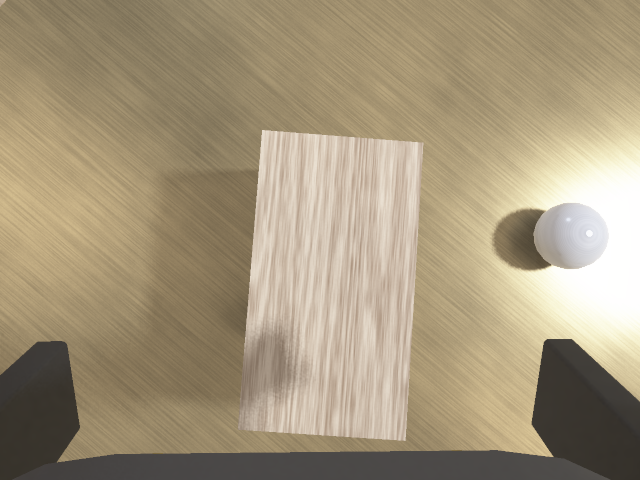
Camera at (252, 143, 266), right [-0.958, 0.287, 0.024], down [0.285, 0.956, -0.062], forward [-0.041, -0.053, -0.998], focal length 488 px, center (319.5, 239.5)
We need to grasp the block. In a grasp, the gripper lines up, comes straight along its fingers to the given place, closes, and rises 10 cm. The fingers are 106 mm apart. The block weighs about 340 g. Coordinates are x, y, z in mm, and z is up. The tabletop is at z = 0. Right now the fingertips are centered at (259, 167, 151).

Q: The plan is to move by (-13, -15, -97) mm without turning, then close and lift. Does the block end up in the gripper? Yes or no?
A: Yes

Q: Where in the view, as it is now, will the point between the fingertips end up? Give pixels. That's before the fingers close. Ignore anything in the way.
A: (326, 289)

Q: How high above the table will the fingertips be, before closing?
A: 54 mm

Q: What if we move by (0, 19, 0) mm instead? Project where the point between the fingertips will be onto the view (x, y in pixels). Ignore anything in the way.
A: (332, 465)

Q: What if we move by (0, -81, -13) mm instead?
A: (221, 77)

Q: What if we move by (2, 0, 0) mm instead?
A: (301, 384)

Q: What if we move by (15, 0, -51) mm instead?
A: (265, 361)

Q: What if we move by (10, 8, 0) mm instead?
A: (274, 430)

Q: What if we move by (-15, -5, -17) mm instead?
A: (355, 332)

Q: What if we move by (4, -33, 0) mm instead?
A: (252, 250)
